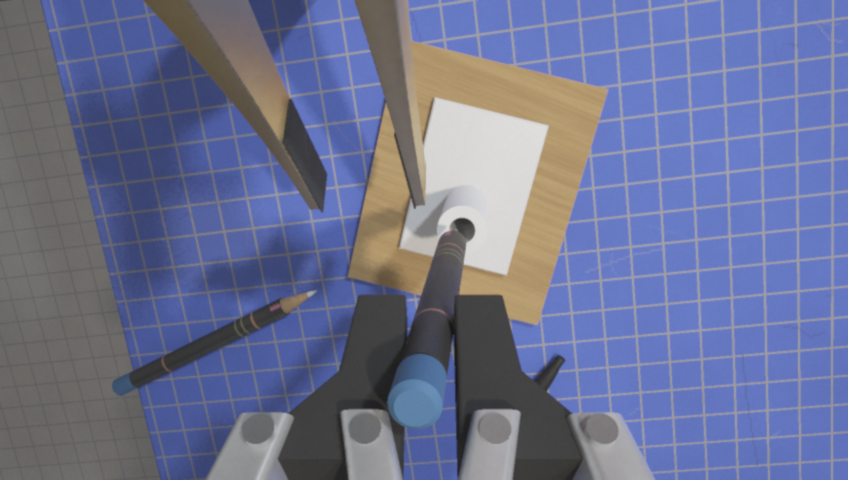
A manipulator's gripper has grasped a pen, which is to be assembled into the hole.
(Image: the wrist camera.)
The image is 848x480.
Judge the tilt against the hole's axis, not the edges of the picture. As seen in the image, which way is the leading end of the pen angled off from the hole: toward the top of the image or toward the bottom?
top
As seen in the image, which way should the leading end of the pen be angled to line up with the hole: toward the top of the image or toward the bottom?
bottom
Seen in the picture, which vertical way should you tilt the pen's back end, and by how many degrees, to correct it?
Up, 2°
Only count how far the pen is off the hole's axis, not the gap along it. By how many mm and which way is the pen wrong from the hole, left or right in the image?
1.6 mm left
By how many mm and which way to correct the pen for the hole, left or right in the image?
1.6 mm right
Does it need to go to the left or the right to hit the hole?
right
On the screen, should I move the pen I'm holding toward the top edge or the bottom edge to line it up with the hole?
bottom
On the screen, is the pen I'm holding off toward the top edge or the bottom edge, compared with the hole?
top
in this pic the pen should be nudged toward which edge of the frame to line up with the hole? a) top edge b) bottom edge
b
